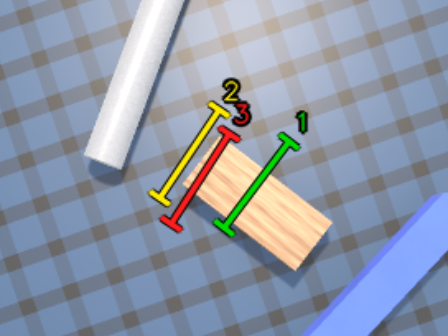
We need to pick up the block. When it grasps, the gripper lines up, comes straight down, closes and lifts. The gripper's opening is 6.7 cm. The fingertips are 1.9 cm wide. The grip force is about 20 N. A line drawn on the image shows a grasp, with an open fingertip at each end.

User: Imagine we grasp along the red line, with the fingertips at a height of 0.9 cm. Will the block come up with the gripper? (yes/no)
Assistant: yes
